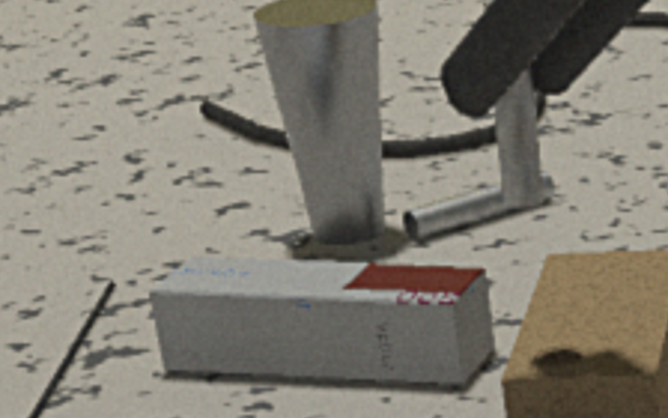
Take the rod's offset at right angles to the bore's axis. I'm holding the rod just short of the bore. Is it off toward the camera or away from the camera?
It's off away from the camera.
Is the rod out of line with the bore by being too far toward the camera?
No
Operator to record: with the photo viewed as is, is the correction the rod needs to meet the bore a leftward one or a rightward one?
Rightward
